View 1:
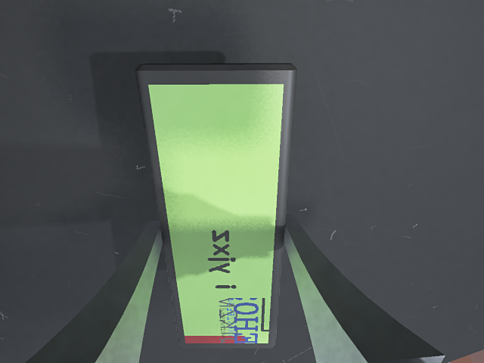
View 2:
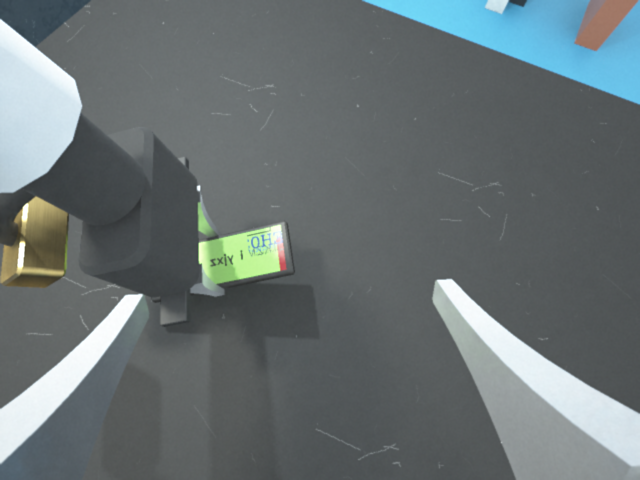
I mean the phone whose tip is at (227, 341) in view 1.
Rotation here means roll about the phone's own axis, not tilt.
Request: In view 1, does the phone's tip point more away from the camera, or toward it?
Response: Away

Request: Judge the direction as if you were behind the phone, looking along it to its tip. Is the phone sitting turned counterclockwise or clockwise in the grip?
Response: Clockwise

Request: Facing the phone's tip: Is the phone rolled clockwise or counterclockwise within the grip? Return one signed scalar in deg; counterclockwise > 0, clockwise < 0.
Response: +5
